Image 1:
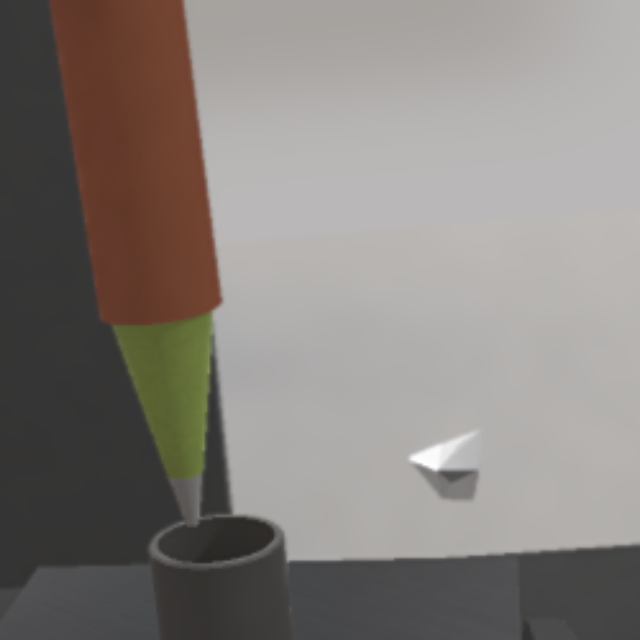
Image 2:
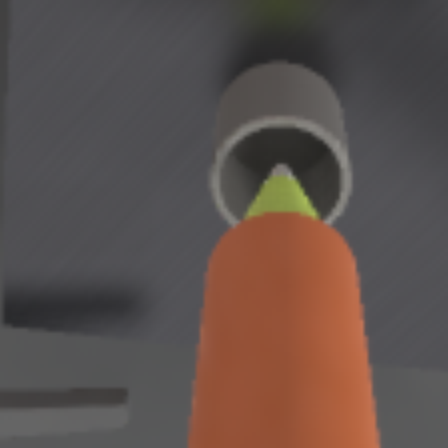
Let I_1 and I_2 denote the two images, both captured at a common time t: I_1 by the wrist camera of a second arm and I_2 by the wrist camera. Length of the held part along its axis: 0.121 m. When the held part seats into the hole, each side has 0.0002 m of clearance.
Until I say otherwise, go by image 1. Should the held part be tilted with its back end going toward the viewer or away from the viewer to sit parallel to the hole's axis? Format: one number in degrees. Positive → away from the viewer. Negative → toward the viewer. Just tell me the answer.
0
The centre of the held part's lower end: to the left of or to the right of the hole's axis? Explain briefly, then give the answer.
Leading end at [192, 524], hole at [216, 538]
Gap along the axis ≈ 2.8 mm
Pushed straight in, it lands at [194, 540]
Its miss has a component of 21.8 px to the left
Scale that way ≈ 6.3 px/mm
Offset = 21.8 / 6.3 = 3.5 mm
Answer: Left
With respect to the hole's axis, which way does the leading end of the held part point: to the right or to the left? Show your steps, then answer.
Leading end at [192, 524]
50 mm back along its center line: [147, 209]
If it were straight, that would be at [156, 207]
The difference has a component of 9.3 px to the left
At about 6.87 px/mm, that's 9.3 / 6.87 = 1.4 mm
Its back end leans asin(1.4 / 50) = 2° that way, so its leading end points to the right
Answer: Right
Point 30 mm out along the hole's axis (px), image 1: [196, 356]
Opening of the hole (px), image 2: [280, 182]
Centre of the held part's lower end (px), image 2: [281, 169]
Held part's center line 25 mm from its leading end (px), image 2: [281, 243]
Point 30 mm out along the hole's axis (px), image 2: [283, 279]
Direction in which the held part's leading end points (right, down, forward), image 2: [0.00, -0.44, 0.90]
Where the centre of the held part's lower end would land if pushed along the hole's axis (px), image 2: [280, 161]
